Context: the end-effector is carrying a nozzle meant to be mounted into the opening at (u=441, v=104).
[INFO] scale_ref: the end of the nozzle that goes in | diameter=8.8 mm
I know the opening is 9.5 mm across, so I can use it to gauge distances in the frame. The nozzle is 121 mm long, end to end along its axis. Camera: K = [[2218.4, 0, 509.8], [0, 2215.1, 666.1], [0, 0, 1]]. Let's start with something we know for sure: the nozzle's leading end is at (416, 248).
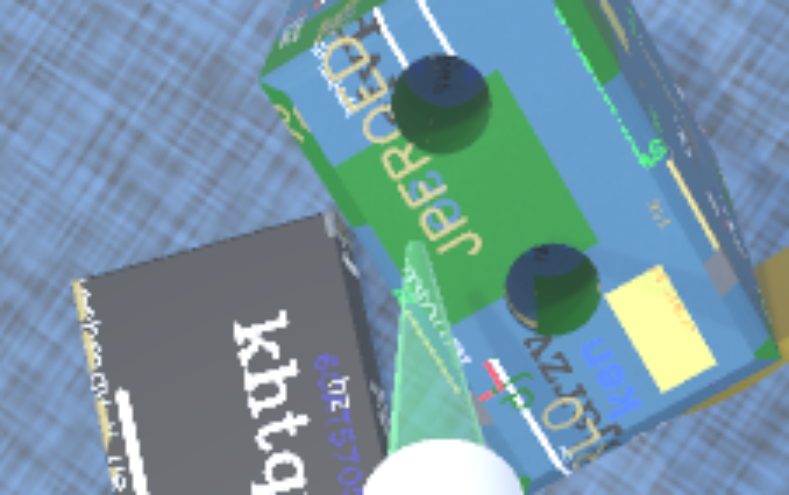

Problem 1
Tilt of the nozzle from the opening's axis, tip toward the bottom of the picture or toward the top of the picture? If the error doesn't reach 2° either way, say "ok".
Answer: up
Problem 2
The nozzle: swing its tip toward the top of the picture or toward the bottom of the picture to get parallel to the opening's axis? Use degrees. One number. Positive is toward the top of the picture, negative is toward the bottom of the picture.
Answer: -9
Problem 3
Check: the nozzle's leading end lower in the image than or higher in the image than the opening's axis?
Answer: lower
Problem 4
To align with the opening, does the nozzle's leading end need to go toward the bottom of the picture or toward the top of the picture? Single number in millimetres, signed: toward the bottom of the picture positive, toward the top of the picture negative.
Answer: -10.4
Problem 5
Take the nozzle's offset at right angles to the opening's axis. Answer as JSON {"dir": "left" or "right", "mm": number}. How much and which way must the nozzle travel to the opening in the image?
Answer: {"dir": "right", "mm": 2.1}
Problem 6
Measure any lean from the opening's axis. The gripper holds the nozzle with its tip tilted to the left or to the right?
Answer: The tip is tilted to the left.
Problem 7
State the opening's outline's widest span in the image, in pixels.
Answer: 101 px
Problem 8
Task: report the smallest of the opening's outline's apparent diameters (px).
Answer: 99 px
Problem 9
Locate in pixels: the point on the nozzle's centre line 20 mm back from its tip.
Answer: (426, 354)
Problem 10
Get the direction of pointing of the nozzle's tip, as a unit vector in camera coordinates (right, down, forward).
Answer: [-0.08, -0.60, 0.80]
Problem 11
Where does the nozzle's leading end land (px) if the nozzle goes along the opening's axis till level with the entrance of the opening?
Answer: (420, 213)
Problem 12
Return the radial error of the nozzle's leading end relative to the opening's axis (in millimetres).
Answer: 10.6 mm
